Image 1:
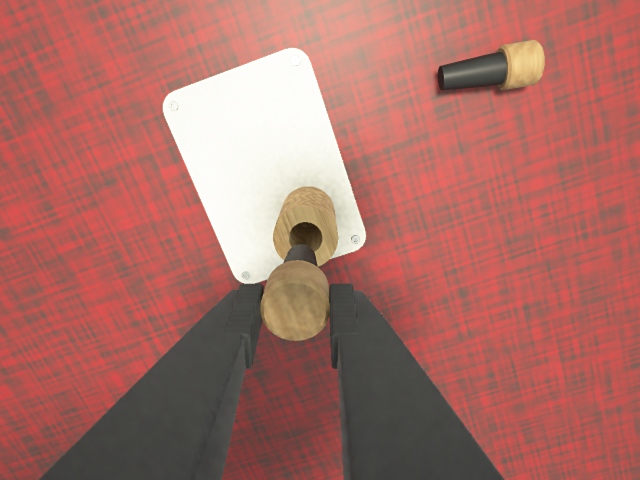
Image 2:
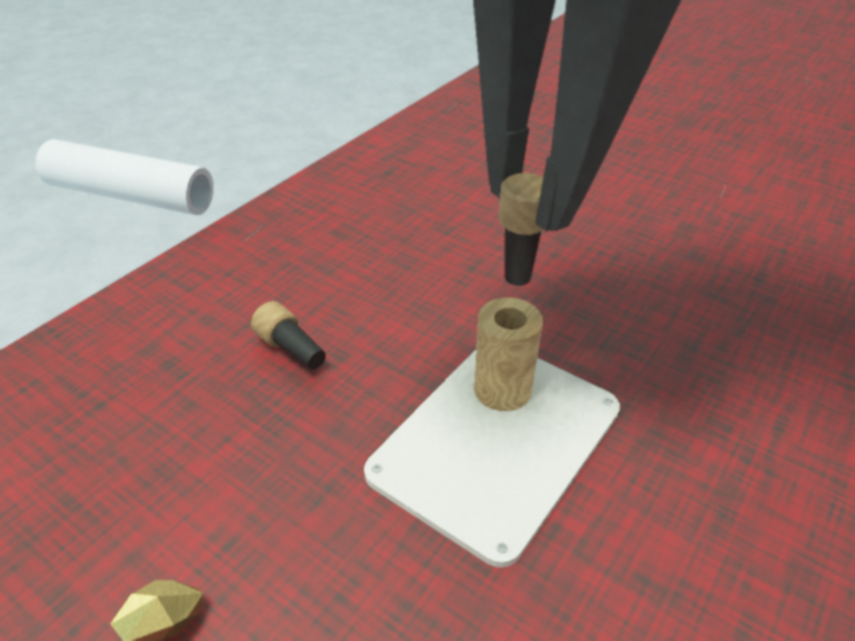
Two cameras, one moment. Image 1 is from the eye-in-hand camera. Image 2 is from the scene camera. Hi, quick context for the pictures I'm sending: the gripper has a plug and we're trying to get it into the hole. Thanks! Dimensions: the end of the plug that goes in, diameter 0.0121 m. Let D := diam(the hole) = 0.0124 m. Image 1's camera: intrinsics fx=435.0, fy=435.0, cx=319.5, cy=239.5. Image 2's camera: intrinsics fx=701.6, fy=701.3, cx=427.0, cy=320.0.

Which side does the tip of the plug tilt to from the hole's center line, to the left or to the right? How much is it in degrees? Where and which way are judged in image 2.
0°
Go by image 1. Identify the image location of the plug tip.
[301, 258]
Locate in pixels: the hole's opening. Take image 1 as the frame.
[305, 238]
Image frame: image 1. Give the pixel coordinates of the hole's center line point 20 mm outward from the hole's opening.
[303, 256]
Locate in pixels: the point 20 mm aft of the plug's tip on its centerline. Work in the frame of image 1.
[298, 282]
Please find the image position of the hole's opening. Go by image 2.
[510, 318]
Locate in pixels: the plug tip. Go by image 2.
[517, 277]
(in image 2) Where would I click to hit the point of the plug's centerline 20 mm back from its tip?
[522, 231]
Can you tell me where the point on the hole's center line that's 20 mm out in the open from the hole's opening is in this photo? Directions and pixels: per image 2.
[515, 276]
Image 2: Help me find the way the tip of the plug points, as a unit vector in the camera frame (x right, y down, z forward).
[0.00, 0.74, 0.67]
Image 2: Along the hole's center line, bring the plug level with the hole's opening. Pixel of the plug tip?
[513, 319]
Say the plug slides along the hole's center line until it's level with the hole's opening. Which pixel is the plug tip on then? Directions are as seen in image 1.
[303, 239]
